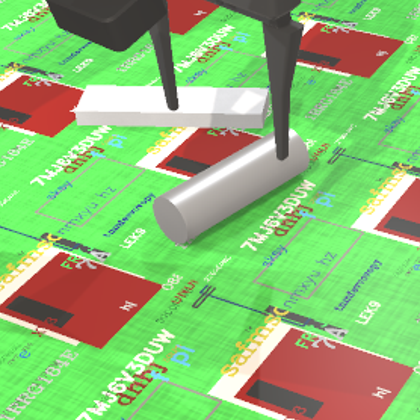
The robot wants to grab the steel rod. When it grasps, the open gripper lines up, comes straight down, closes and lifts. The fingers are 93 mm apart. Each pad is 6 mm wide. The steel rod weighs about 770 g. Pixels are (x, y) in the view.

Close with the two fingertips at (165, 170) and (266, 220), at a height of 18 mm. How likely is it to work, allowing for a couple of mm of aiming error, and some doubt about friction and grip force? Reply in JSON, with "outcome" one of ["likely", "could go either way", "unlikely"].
{"outcome": "could go either way"}
